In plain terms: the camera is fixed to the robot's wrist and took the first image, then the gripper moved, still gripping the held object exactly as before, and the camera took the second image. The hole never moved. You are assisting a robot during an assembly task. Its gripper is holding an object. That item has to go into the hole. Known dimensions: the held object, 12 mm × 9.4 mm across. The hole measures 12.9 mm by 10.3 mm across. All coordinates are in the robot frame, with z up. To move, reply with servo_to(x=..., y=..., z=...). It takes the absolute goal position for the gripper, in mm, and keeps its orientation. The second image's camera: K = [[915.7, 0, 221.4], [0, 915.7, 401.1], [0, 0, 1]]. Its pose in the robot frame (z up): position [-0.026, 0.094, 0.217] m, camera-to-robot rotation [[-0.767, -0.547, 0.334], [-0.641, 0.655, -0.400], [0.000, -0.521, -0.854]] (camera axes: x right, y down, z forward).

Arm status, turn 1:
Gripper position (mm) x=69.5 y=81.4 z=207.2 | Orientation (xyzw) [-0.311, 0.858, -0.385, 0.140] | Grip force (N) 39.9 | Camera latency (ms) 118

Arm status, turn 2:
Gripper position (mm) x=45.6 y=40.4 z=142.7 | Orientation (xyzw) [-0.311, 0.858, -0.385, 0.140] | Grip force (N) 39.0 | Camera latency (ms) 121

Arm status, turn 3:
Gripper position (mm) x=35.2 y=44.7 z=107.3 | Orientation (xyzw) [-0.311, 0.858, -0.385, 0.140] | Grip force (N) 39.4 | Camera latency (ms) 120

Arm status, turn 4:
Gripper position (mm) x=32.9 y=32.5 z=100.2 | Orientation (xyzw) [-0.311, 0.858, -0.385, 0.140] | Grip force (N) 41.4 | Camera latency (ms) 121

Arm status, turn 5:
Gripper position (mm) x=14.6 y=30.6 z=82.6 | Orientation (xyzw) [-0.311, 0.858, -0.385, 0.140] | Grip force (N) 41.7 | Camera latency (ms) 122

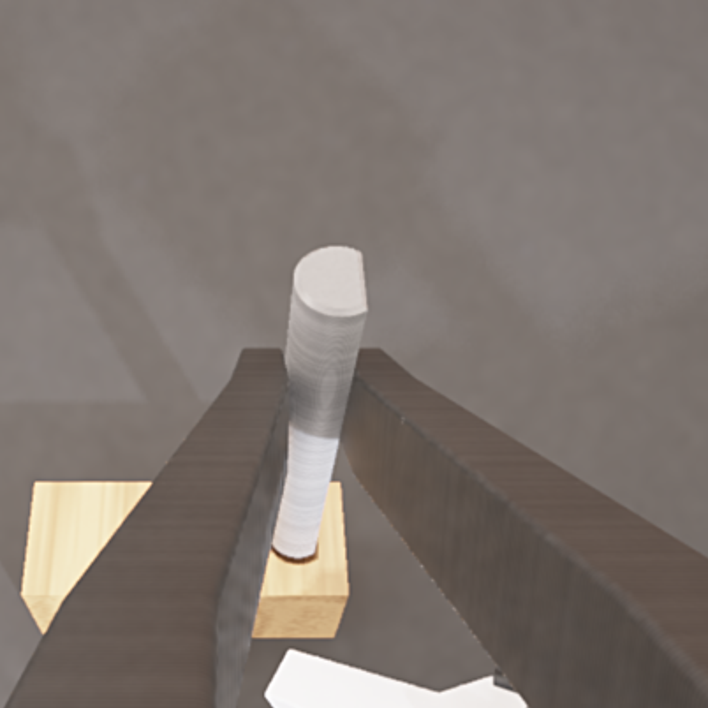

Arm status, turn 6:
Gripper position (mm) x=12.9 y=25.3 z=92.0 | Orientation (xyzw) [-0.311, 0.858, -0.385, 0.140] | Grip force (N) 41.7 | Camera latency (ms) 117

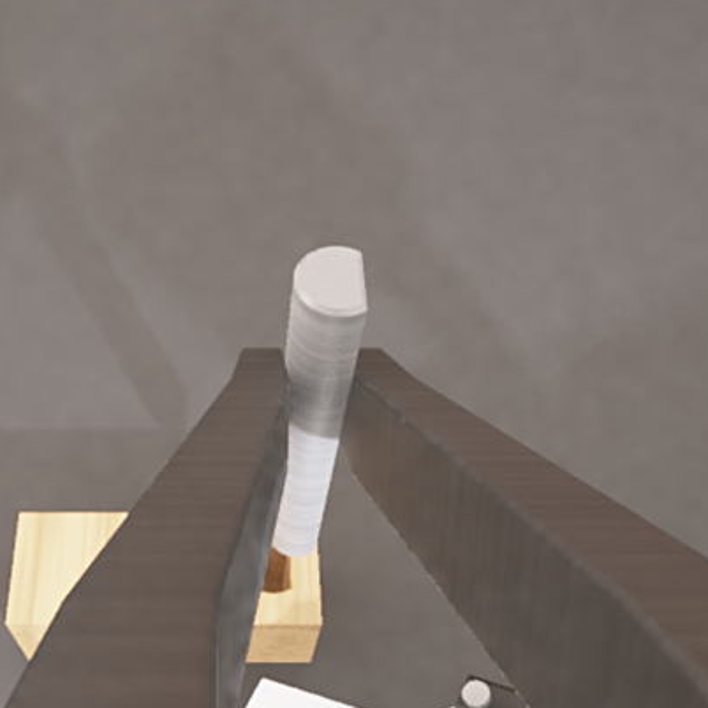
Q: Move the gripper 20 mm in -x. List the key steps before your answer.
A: Now at x=12.9 y=25.3 z=92.0
Move by x=-20.0 y=0.0 z=0.0
x: 12.9 - 20.0 = -7.1
y: 25.3 + 0.0 = 25.3
z: 92.0 + 0.0 = 92.0
=> servo_to(x=-7.1, y=25.3, z=92.0)
